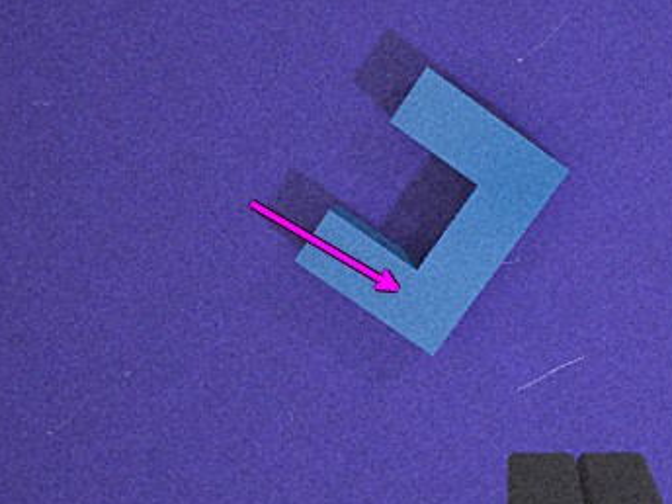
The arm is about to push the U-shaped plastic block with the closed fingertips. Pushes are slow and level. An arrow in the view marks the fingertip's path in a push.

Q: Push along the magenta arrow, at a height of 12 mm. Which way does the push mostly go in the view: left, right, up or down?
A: right

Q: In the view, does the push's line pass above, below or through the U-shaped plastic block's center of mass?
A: Below it

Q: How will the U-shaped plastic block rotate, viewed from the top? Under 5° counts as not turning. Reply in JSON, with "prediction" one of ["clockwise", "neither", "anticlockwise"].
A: {"prediction": "anticlockwise"}
